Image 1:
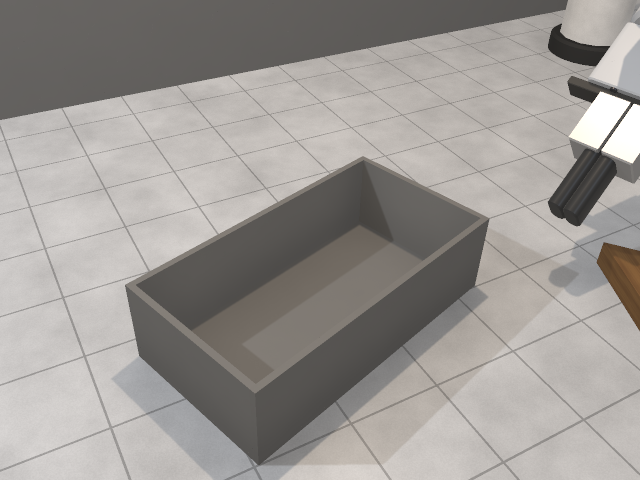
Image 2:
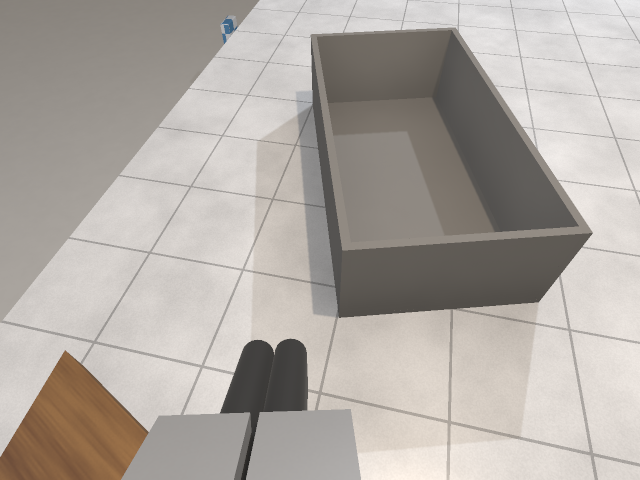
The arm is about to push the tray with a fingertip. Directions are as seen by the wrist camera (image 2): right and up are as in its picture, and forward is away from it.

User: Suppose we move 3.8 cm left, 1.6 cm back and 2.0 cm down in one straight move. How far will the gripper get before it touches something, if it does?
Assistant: All the way
